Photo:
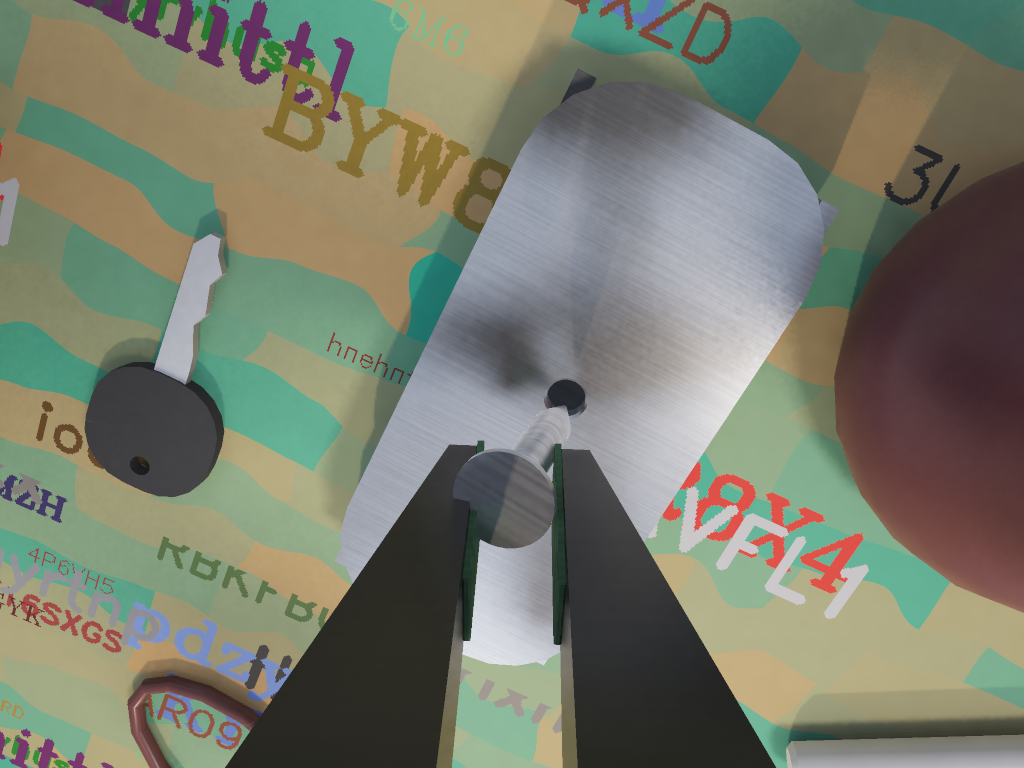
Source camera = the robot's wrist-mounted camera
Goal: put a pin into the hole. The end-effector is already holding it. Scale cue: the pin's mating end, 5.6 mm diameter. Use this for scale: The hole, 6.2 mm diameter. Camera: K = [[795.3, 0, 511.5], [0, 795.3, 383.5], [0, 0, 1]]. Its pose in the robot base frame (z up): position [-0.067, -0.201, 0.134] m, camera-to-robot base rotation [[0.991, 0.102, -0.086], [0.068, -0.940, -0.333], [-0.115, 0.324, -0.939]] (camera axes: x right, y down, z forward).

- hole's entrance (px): (565, 398)
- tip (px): (564, 407)
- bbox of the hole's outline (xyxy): [546, 380, 585, 416]
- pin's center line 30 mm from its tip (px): (510, 489)
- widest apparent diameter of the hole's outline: 39 px
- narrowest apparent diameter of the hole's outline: 36 px
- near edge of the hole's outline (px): (568, 380)
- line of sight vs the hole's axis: 20.2°
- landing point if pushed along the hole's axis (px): (565, 398)

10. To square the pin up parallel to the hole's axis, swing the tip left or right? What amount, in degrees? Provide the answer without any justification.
left, 9.3°

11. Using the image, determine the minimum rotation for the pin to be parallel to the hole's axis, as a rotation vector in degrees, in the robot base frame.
[0, 9, 0]

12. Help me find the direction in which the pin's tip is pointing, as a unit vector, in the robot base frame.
[0.16, -0.01, -0.99]
